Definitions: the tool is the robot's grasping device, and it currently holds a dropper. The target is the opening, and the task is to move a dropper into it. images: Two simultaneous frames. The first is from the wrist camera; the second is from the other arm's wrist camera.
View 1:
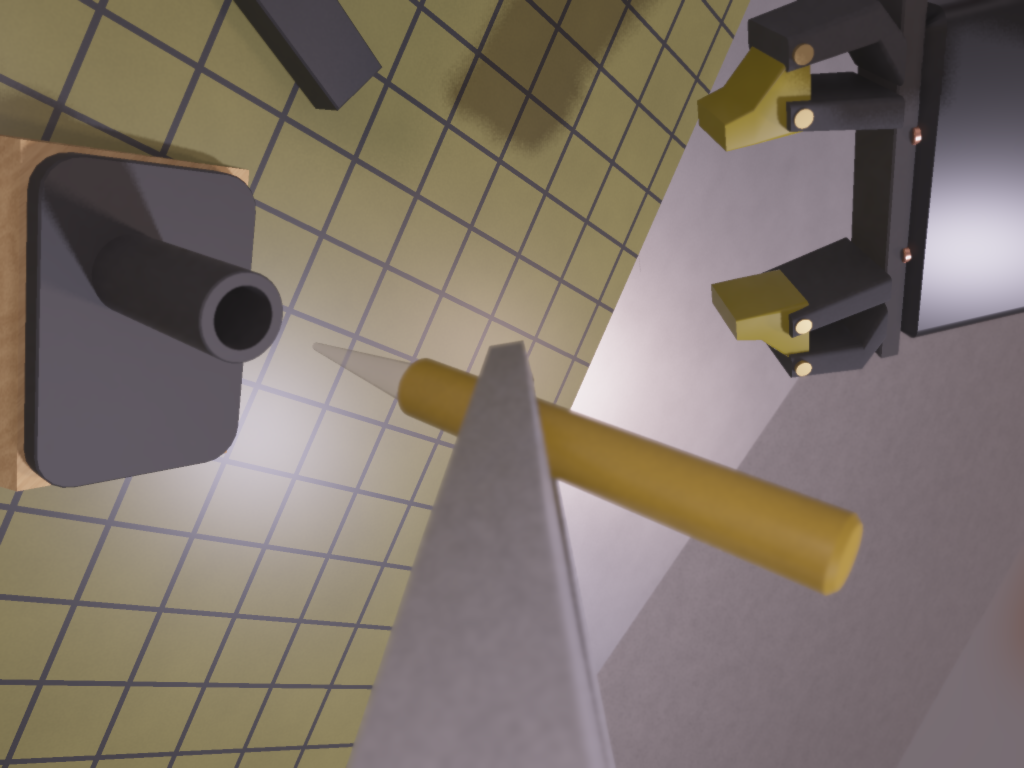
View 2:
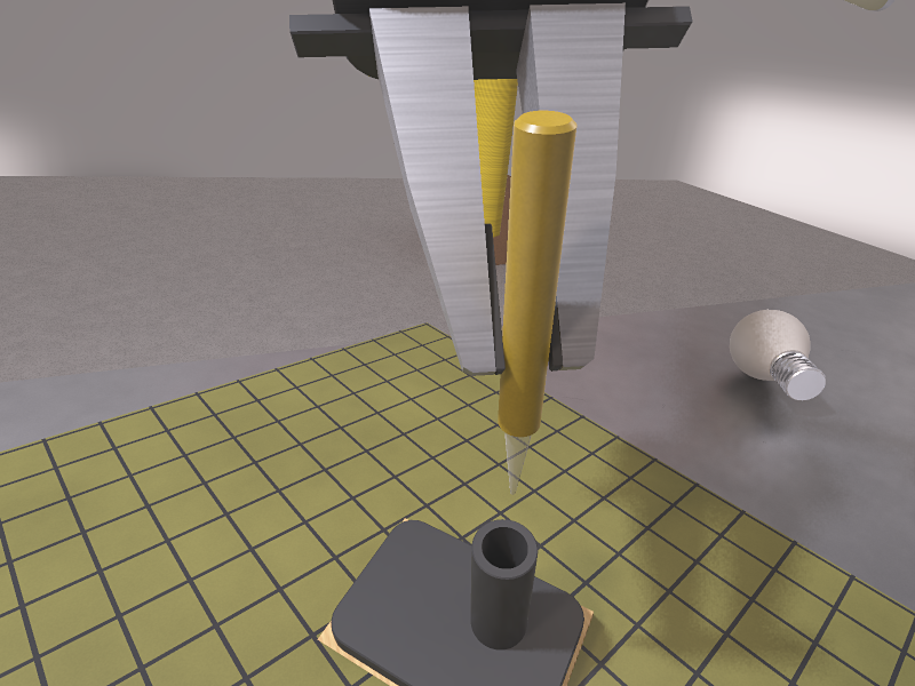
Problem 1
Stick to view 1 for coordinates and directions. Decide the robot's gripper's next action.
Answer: It's lined up and straight, so guide it straight in.
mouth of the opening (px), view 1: [243, 318]
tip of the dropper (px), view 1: [315, 346]
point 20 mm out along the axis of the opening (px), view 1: [298, 339]
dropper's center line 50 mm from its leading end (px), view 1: [503, 420]
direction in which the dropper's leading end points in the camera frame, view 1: [-0.77, -0.28, 0.57]
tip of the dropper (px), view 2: [512, 492]
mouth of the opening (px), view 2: [504, 547]
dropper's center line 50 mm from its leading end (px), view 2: [524, 363]
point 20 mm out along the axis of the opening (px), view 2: [507, 510]
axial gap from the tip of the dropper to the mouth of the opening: 27.4 mm
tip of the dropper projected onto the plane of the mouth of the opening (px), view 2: [508, 544]
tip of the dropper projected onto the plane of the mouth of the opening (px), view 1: [238, 315]
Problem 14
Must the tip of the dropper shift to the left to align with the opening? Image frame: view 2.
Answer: yes
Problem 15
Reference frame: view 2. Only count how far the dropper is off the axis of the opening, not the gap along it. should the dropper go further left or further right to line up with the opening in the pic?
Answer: further left
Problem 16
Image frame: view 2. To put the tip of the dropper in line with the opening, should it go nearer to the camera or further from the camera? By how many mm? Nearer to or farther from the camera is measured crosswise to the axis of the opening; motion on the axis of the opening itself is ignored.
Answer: nearer, 1.1 mm
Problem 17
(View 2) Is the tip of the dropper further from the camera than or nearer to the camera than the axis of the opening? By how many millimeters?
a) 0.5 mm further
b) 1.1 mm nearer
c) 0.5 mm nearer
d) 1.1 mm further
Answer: d
